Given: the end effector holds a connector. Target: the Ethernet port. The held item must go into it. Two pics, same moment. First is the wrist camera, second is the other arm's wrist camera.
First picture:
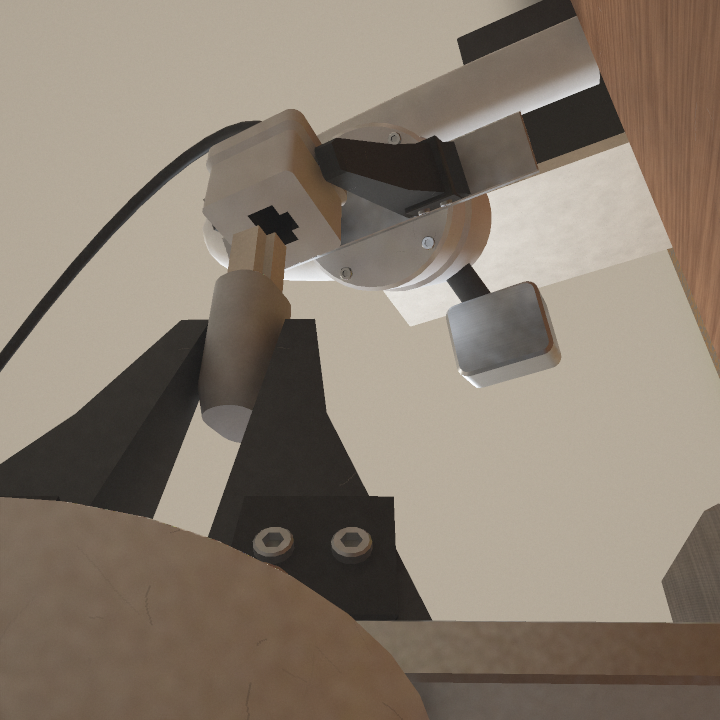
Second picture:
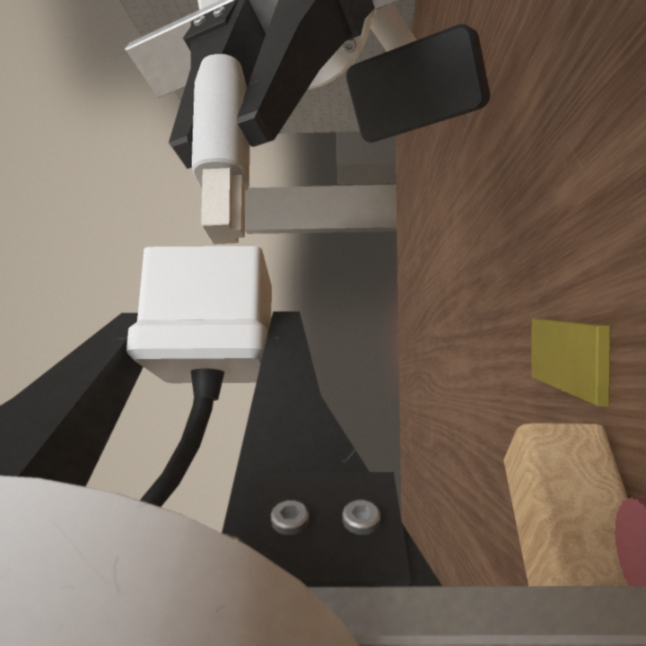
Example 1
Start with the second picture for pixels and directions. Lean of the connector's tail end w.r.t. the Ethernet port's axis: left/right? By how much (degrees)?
Left, 2 degrees
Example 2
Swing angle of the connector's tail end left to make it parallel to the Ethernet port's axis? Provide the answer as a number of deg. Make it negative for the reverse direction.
-2
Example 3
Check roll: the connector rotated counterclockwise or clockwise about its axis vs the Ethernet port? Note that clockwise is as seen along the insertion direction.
Clockwise
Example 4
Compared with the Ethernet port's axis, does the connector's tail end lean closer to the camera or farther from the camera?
Closer
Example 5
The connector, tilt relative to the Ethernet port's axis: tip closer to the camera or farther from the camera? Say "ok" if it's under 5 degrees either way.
ok
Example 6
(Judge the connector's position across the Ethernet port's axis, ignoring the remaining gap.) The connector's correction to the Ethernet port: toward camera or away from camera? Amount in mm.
Toward camera, 4.5 mm.
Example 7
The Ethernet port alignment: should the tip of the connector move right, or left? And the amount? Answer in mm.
Left, 1.2 mm
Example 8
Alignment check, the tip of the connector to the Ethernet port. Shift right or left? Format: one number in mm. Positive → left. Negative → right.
1.2
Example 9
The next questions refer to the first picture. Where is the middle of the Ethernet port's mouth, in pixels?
[273, 227]
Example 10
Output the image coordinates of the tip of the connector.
[259, 246]
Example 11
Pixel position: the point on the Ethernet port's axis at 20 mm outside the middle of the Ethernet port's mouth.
[267, 287]
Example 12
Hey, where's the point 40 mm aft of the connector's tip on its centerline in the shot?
[242, 396]
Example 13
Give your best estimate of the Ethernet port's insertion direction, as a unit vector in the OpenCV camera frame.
[-0.01, -0.80, 0.60]
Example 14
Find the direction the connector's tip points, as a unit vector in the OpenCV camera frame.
[0.00, -0.82, 0.57]
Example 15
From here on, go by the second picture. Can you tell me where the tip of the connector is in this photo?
[220, 234]
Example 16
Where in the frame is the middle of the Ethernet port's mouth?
[213, 270]
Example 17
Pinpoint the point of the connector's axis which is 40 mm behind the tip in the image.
[223, 94]
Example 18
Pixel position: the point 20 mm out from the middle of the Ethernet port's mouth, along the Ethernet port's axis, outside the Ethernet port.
[217, 193]
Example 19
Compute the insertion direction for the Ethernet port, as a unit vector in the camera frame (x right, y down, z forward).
[0.00, 0.96, -0.29]
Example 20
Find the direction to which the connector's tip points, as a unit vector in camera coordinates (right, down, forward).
[0.03, 0.97, -0.26]
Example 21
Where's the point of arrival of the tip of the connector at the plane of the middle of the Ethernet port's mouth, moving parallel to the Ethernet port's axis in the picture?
[218, 277]
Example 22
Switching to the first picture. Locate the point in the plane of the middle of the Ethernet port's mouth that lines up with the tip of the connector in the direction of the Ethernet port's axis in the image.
[263, 214]
